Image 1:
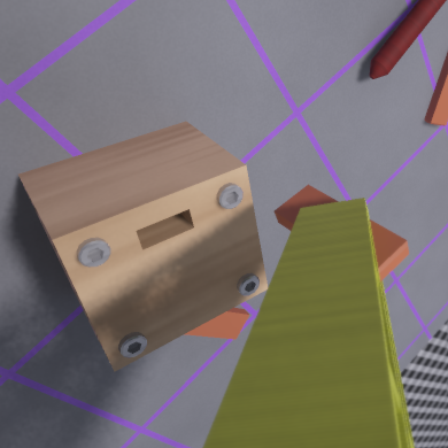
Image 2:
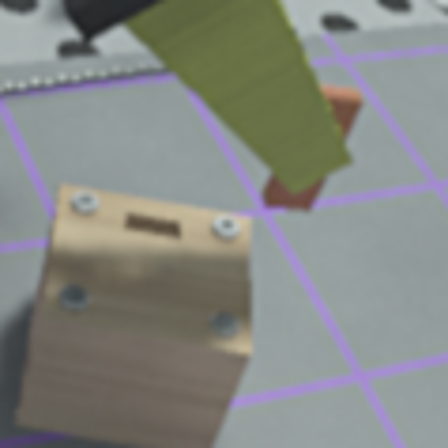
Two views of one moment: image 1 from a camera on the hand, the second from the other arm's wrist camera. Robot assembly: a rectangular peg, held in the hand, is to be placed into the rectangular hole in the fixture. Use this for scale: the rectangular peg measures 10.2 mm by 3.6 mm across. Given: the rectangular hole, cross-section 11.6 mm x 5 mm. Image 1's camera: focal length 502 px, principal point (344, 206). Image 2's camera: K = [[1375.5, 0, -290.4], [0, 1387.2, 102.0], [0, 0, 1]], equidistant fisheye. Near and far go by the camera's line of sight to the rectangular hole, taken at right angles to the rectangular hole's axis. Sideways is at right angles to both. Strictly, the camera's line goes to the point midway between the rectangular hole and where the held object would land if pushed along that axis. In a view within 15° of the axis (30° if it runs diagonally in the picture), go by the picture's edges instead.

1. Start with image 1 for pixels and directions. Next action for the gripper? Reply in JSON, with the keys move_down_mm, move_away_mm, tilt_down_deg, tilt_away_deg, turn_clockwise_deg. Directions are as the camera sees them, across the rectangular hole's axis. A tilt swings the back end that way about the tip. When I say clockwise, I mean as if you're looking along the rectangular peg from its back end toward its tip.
{"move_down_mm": 22.2, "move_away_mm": -11.3, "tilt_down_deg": 4, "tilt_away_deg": -4, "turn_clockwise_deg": 12}
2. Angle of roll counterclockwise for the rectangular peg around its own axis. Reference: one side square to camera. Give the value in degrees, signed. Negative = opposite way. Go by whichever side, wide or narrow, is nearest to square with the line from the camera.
-28
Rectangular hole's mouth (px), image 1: (166, 229)
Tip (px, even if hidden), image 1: (291, 202)
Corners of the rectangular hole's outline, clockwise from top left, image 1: (135, 230), (189, 209), (194, 227), (142, 250)
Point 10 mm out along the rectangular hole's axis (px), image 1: (185, 251)
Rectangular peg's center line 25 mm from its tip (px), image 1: (374, 253)
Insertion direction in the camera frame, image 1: [-0.62, -0.42, 0.66]
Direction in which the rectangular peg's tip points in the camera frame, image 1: [-0.70, -0.40, 0.60]
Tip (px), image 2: (284, 205)
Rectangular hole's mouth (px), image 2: (153, 225)
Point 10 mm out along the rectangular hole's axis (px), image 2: (163, 188)
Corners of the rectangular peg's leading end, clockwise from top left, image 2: (263, 199), (302, 203), (305, 211), (265, 207)
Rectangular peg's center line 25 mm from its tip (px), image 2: (330, 110)
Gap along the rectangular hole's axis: 10.5 mm
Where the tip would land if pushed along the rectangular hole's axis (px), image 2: (270, 243)
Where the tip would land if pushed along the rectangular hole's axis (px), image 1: (266, 183)
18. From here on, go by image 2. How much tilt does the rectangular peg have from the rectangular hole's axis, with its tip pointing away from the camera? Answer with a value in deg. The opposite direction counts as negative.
0
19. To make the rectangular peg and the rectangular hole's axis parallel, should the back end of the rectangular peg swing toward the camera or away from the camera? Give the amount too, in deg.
0°
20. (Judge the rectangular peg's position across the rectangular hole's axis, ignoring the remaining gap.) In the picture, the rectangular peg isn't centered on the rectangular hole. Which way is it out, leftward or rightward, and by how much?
Rightward, 24.2 mm
